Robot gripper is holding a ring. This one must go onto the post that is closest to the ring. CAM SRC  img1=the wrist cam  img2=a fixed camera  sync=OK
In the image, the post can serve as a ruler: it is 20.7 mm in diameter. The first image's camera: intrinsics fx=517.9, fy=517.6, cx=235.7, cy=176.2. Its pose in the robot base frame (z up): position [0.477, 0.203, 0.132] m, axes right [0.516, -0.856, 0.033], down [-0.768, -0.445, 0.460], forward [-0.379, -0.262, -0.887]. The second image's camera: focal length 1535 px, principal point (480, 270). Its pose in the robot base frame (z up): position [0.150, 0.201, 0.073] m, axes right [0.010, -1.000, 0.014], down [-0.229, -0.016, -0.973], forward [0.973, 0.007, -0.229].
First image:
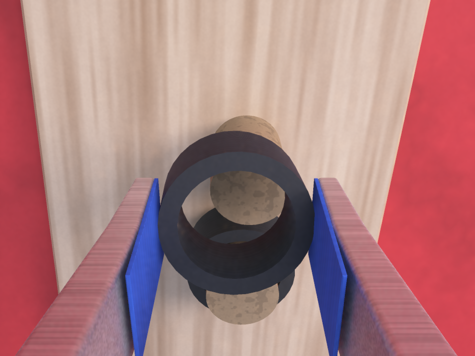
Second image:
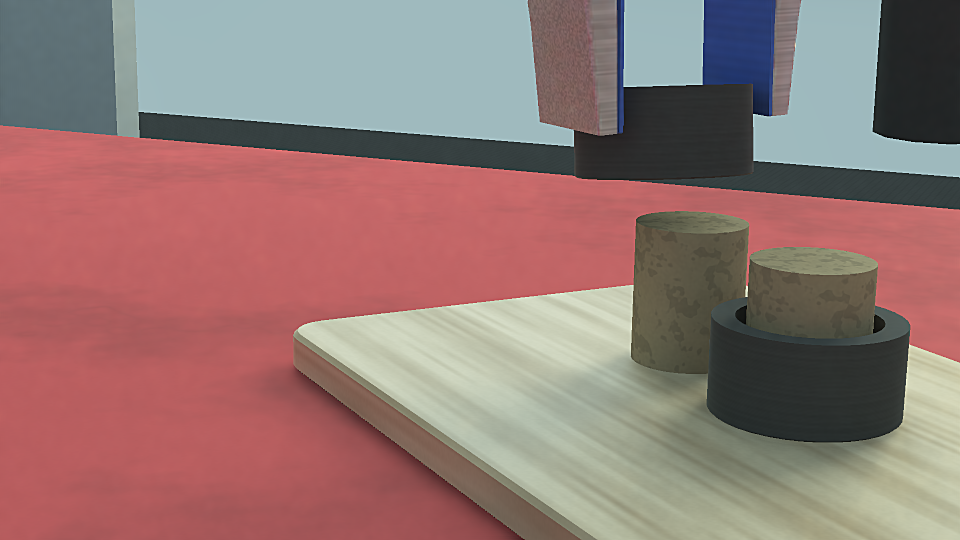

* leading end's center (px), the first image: (233, 197)
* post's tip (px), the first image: (251, 190)
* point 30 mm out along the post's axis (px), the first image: (259, 262)
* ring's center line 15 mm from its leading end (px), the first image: (236, 224)
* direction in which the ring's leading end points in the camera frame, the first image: [-0.06, -0.34, 0.94]
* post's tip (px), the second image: (692, 221)
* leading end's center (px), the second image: (663, 175)
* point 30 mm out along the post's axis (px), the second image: (700, 57)
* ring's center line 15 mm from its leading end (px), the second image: (662, 92)
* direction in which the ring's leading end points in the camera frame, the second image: [0.03, 0.99, 0.11]
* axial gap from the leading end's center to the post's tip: 0.0086 m
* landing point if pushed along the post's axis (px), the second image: (661, 221)
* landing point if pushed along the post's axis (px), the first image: (232, 180)
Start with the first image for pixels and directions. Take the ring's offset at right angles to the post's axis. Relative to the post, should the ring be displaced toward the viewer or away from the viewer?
Away from the viewer
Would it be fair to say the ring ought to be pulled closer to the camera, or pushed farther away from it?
pushed
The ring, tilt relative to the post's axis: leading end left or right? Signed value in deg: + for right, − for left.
-2
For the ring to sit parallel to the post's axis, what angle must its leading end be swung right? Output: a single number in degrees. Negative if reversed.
2
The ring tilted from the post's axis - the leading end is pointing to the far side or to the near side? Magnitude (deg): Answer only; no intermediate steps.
far side, 7°
